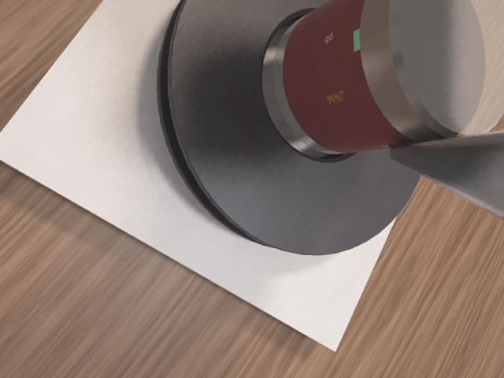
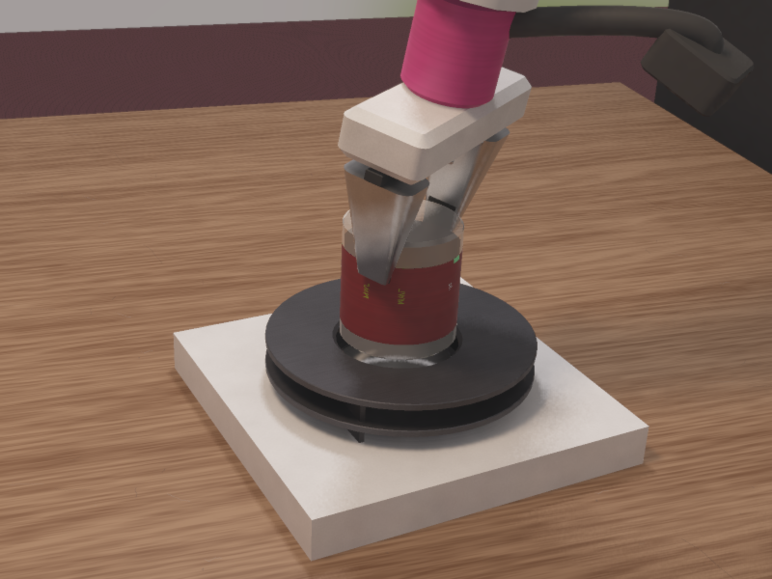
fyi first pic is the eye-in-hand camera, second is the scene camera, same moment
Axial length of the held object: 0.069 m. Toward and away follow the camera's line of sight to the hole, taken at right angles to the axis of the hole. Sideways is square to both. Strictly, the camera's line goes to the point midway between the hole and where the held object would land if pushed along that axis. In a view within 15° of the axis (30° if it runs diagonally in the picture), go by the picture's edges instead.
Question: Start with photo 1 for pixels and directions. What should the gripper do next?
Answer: It's lined up and straight, so push it straight in.
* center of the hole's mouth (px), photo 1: (326, 86)
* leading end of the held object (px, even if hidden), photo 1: (328, 85)
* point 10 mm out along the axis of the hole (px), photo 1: (340, 81)
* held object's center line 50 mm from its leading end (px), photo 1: (417, 55)
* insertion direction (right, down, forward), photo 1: [-0.47, -0.01, 0.88]
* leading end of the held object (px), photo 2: (397, 333)
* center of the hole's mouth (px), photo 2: (397, 335)
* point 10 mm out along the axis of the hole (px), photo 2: (398, 319)
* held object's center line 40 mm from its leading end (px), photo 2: (401, 267)
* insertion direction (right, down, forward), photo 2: [-0.04, 0.89, 0.44]
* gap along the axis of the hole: 1.6 mm
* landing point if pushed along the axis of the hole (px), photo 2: (397, 335)
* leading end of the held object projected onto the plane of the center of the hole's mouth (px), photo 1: (326, 85)
